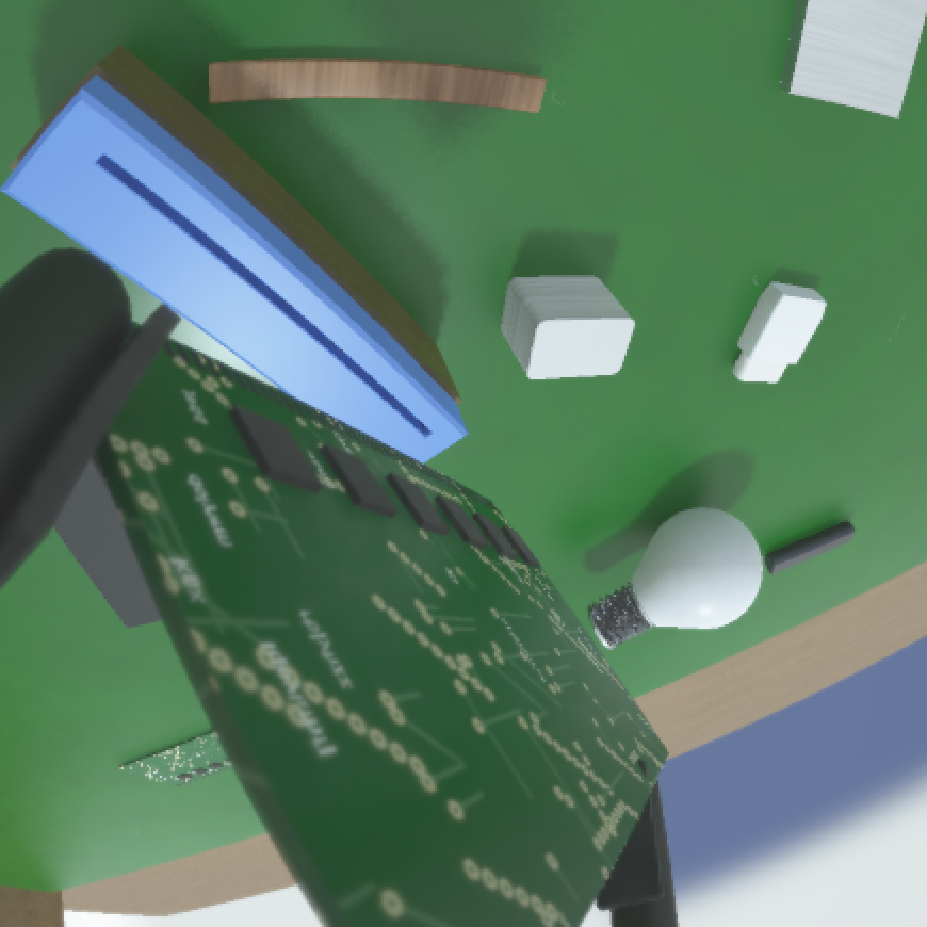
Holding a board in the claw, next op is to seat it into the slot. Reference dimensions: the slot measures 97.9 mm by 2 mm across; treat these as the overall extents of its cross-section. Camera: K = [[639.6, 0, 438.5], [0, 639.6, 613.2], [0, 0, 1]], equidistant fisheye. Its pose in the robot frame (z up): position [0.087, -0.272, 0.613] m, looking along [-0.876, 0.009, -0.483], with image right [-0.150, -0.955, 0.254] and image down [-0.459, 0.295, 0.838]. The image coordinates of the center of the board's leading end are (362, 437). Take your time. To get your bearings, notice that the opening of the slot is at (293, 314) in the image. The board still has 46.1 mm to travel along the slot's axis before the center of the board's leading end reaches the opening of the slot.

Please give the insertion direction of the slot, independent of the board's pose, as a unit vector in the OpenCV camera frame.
[-0.25, -0.84, 0.48]
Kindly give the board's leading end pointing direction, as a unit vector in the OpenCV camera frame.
[-0.53, -0.80, 0.28]
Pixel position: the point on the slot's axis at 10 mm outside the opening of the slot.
(298, 341)
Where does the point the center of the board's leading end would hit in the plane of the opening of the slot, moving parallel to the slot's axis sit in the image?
(320, 278)
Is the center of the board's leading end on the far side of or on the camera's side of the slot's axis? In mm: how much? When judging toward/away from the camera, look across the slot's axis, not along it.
camera's side, 6.7 mm
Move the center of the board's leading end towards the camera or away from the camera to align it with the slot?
away
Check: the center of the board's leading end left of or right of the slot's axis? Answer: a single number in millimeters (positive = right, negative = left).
6.6
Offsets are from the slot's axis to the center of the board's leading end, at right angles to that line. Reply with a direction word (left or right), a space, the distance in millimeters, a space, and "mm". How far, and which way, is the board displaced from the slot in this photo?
right 6.6 mm
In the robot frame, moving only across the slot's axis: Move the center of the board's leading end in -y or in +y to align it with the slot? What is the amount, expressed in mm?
+y, 7.3 mm
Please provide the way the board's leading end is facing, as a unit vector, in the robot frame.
[0.21, 0.27, -0.94]
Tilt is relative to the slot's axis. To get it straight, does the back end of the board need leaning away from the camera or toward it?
Toward the camera
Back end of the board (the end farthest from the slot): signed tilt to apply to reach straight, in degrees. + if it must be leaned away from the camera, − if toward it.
-11°
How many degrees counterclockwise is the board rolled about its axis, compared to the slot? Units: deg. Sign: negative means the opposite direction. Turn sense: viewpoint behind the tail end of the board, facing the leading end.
1
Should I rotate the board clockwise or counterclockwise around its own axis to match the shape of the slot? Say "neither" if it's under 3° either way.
neither
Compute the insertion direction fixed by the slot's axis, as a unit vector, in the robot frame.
[0.00, 0.00, -1.00]
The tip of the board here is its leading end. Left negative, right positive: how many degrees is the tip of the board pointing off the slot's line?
-17°
